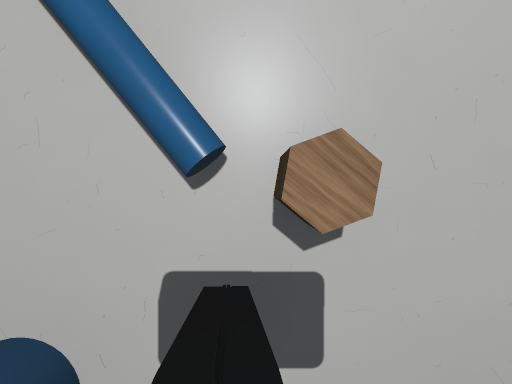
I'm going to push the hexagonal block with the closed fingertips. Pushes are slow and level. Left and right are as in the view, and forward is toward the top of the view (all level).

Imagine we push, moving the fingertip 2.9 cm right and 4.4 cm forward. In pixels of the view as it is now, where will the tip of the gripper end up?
(299, 187)

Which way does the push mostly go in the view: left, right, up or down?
up

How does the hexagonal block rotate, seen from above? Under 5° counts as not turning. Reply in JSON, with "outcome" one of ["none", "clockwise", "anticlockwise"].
{"outcome": "clockwise"}
